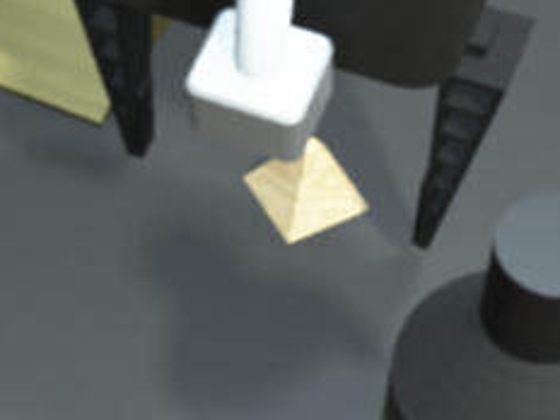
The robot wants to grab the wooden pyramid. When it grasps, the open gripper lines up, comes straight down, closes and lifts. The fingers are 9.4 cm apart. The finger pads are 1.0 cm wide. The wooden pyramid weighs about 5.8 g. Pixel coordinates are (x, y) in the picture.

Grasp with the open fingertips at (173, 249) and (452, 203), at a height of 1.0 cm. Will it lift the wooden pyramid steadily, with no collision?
No
